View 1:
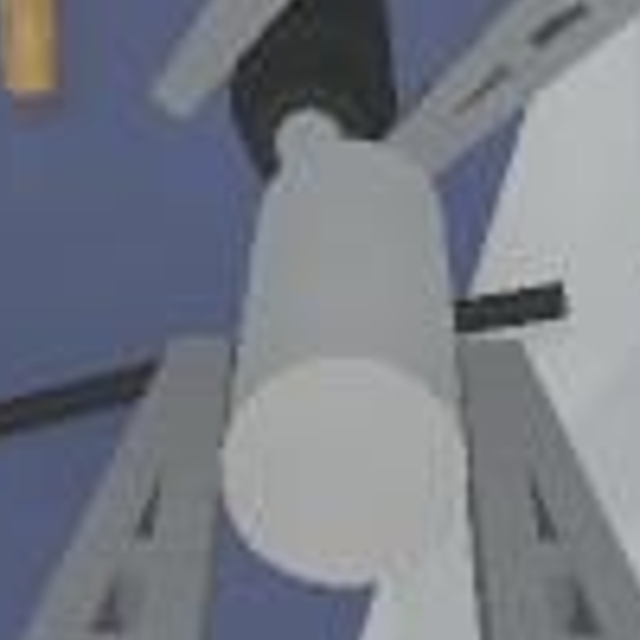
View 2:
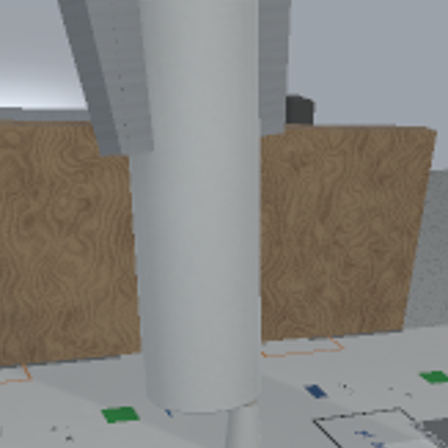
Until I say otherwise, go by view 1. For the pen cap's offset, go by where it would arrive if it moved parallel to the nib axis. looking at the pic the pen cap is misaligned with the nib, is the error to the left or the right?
to the right
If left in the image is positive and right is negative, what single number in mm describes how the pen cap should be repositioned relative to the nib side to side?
+3.6 mm
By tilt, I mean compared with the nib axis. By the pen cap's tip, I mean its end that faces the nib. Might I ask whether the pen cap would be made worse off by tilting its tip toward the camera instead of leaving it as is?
Yes
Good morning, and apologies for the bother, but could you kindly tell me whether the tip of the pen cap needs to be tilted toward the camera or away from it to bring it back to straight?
Away
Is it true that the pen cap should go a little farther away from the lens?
No
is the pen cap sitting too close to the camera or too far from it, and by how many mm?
too far from the camera, 3.7 mm
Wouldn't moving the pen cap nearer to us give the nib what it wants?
Yes
